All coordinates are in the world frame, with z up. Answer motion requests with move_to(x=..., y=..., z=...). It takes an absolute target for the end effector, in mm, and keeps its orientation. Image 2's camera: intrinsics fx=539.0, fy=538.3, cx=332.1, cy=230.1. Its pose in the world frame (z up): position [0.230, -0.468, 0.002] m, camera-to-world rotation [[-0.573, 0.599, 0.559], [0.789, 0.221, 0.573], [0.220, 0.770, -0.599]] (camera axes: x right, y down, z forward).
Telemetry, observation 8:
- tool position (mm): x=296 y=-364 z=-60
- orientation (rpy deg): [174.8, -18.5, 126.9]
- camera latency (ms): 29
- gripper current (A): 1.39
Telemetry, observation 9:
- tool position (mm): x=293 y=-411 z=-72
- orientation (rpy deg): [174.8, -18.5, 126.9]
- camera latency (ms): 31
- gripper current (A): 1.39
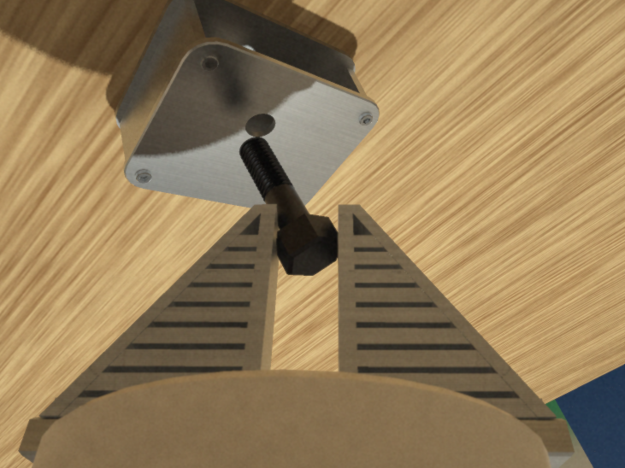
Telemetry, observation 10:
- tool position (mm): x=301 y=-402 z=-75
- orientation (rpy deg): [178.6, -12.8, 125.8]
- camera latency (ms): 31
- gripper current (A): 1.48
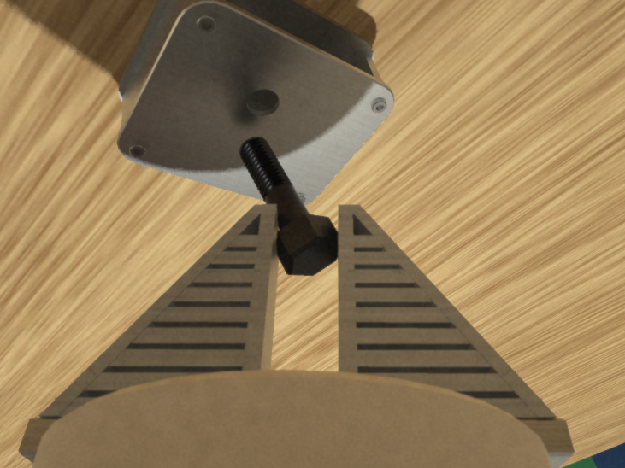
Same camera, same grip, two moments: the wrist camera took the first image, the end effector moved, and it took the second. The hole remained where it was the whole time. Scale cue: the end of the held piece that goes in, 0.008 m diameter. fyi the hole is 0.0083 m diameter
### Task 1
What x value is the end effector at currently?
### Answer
301
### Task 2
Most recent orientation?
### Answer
[178.6, -12.8, 125.8]
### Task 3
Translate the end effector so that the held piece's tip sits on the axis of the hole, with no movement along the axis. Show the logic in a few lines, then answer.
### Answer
Now at x=301 y=-402 z=-75
Move by x=-9 y=-1 z=0
x: 301 - 9 = 292
y: -402 - 1 = -403
z: -75 + 0 = -75
=> move_to(x=292, y=-403, z=-75)
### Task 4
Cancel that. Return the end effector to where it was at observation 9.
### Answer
move_to(x=293, y=-411, z=-72)
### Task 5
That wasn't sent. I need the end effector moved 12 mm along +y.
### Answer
move_to(x=301, y=-390, z=-75)
